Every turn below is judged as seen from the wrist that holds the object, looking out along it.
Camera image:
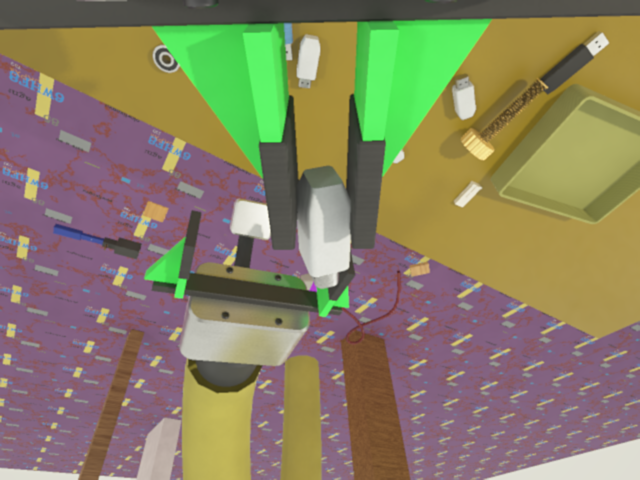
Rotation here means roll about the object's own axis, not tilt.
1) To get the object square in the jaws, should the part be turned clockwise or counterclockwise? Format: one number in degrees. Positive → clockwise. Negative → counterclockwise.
18
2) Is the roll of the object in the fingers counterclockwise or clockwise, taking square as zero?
Counterclockwise
